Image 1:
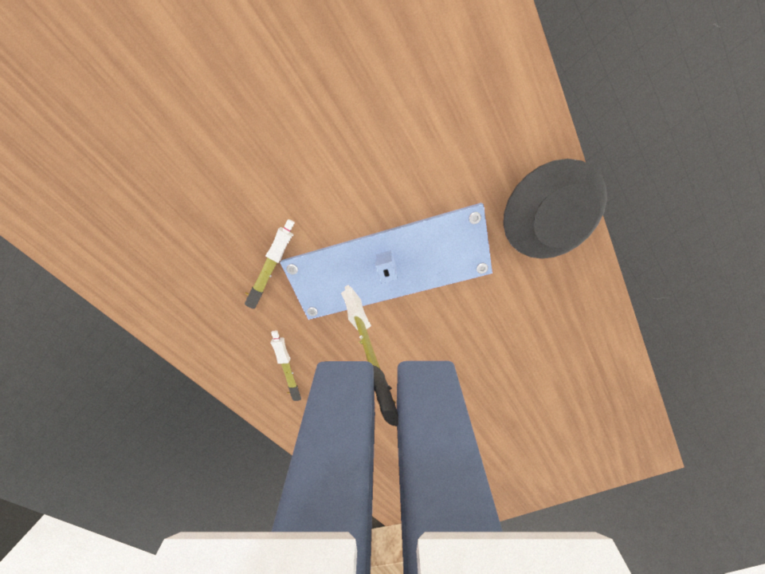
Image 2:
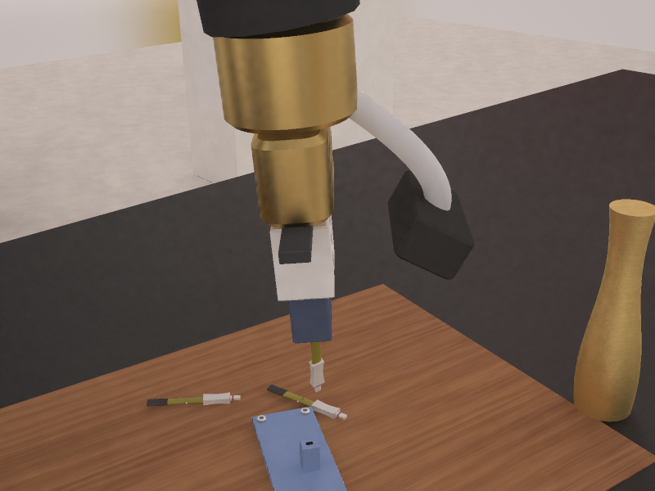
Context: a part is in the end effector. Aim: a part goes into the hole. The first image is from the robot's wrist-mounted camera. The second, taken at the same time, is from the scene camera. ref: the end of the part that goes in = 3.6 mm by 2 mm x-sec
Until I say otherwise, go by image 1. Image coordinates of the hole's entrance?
(386, 273)

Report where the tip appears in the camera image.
(348, 288)

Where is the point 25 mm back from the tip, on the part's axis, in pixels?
(359, 321)

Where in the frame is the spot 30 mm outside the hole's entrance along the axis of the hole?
(386, 302)

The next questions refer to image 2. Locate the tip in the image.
(317, 390)

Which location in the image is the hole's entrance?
(309, 443)

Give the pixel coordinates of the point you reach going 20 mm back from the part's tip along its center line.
(316, 367)

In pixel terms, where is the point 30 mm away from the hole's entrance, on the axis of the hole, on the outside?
(308, 401)

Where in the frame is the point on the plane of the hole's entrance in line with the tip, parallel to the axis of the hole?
(318, 426)

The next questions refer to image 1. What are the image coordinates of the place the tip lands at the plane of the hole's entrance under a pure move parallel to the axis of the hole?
(355, 264)

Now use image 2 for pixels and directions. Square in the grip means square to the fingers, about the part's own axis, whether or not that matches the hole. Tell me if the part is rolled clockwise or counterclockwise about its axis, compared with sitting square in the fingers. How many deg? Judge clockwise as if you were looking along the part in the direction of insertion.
Hard to tell from this view: probably between 4 deg counterclockwise and 40 deg counterclockwise. A closer look or another angle would help.

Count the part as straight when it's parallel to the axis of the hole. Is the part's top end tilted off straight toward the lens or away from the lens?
Toward the lens, 15 degrees.

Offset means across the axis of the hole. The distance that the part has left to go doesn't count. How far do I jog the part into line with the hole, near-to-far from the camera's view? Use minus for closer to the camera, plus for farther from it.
-15.4 mm

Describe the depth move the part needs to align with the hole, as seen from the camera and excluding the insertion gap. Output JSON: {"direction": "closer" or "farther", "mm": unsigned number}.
{"direction": "closer", "mm": 15.4}

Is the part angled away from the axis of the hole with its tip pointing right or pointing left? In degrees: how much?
1 deg right

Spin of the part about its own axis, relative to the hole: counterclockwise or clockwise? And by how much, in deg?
Unclear from this view: somewhere between 18 deg clockwise and 19 deg counterclockwise. I'd look again from closer, or from another side.

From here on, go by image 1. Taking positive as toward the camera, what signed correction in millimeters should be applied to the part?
-2.8 mm

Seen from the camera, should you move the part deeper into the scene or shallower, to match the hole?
Deeper
